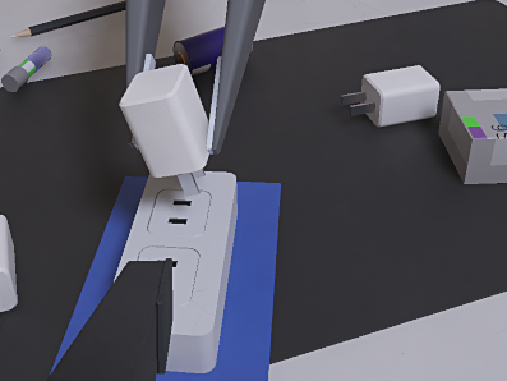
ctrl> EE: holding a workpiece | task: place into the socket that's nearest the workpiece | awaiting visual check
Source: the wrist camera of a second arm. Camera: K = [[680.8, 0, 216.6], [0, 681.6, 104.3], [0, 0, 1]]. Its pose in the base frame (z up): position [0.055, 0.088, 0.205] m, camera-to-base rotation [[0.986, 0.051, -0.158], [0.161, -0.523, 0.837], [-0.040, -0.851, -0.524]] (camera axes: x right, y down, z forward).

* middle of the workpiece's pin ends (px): [196, 185]
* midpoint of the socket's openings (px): [180, 211]
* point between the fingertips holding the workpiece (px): [172, 148]
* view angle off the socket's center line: 50°
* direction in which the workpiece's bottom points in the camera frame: [0.31, 0.83, 0.46]
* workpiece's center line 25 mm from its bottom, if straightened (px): [192, 139]
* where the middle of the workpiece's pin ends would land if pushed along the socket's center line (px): [198, 212]
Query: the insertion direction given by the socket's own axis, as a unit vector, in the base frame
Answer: [0.00, 0.00, -1.00]
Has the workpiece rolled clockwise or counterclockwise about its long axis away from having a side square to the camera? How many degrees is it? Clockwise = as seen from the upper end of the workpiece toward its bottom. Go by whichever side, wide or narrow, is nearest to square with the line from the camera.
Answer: 26° clockwise
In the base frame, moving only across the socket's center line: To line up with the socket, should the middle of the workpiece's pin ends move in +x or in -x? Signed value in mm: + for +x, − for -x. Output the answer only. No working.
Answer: -8.4
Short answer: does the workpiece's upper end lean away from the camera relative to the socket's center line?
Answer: yes
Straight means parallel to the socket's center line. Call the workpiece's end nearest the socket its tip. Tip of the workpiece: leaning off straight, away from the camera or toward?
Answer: Toward
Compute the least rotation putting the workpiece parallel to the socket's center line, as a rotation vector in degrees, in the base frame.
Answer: [0, 16, 0]
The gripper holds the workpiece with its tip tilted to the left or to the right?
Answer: The tip is tilted to the right.
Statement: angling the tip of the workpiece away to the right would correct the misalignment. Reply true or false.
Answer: false
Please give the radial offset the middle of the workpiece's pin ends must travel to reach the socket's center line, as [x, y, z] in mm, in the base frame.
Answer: [-8.4, -0.3, 0.0]
